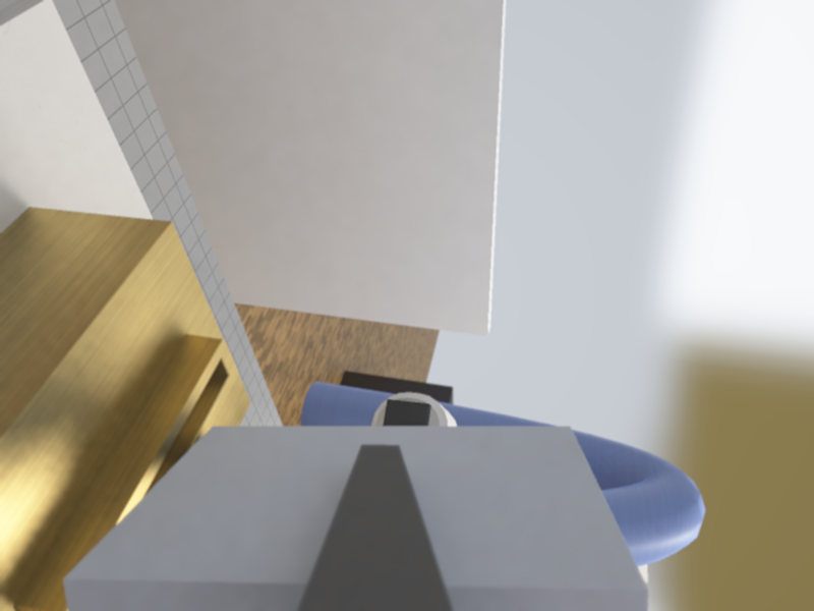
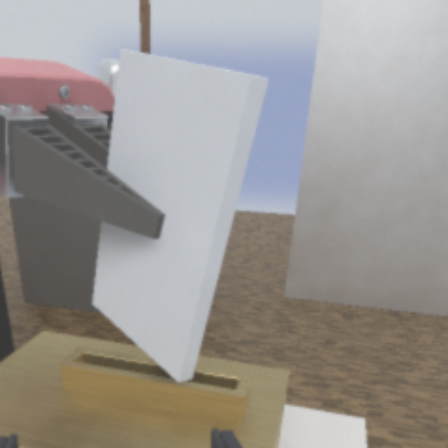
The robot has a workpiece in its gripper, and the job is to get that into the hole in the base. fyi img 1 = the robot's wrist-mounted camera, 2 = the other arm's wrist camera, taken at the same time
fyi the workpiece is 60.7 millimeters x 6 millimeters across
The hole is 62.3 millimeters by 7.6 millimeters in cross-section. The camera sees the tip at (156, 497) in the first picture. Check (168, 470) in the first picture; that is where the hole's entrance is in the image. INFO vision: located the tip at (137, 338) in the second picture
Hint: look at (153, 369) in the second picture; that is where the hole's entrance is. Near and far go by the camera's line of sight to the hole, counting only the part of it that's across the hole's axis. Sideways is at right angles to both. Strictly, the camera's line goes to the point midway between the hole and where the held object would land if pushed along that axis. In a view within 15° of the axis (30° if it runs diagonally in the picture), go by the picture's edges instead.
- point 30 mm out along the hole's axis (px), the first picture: (287, 494)
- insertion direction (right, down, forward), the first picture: [-0.97, -0.12, 0.20]
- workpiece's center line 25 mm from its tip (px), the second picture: (147, 277)
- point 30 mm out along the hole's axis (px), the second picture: (153, 292)
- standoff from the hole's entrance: 6.7 mm
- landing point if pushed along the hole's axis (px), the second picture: (137, 353)
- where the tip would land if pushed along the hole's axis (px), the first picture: (128, 491)
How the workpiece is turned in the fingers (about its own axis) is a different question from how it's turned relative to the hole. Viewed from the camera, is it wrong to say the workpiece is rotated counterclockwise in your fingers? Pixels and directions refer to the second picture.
Yes
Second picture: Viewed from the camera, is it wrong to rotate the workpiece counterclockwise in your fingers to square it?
No
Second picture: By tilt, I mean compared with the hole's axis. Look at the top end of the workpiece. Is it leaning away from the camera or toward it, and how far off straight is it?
Toward the camera, 4 degrees
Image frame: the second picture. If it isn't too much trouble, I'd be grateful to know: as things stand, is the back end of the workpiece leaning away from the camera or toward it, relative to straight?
Toward
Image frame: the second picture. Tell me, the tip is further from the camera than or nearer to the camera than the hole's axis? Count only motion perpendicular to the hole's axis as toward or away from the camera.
further
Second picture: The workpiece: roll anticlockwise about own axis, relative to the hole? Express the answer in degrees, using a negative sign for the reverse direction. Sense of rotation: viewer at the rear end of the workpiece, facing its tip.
-35
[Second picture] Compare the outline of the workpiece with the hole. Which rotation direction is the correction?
Counterclockwise
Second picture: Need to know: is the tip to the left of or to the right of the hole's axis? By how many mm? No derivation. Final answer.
5.9 mm left
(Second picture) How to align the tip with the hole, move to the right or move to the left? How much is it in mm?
5.9 mm right
